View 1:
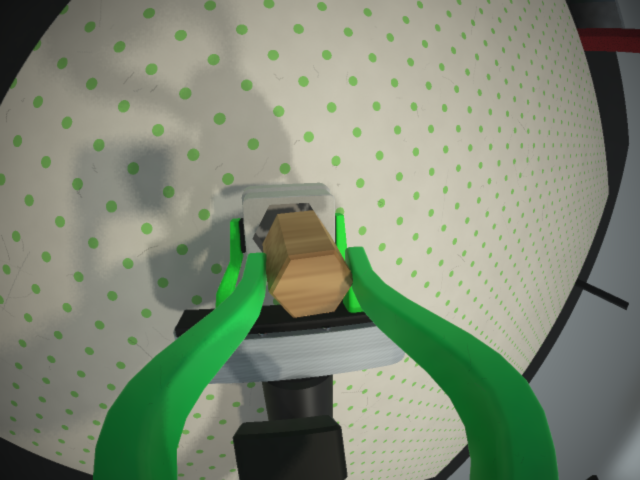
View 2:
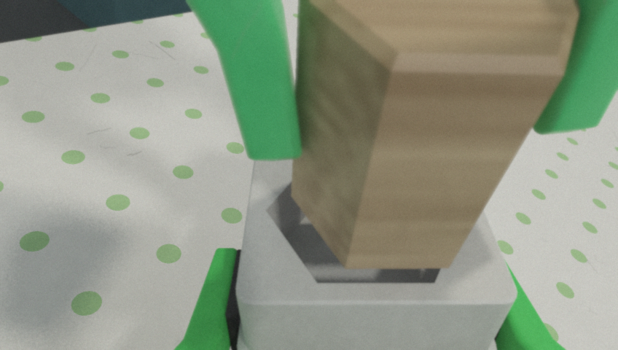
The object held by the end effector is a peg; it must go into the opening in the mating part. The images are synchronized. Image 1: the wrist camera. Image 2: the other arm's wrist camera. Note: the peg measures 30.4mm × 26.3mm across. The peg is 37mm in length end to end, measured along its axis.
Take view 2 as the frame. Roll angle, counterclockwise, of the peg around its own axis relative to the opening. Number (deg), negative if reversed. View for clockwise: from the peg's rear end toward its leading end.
2
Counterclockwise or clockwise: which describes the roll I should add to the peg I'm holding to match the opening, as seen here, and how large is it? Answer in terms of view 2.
Clockwise, 2°.
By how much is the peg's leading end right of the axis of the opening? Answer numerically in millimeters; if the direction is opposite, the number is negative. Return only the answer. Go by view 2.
2.6
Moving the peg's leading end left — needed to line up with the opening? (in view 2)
yes
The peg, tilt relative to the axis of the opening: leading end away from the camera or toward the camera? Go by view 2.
away
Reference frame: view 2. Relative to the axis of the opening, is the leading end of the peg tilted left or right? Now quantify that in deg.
left, 5°
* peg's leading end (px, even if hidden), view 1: [296, 238]
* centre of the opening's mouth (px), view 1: [290, 236]
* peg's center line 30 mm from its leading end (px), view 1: [309, 276]
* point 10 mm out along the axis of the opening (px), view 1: [292, 243]
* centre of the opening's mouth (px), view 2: [365, 210]
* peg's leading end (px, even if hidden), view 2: [382, 200]
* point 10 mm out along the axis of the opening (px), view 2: [371, 165]
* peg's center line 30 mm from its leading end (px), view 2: [429, 41]
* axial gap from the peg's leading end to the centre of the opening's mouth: 2.8 mm
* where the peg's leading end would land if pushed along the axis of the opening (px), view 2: [381, 212]
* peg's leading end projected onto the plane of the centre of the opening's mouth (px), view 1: [296, 236]
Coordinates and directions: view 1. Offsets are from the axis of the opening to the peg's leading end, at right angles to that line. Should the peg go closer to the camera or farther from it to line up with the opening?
Closer
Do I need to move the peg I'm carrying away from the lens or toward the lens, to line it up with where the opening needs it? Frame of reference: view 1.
I need to move it toward the lens.
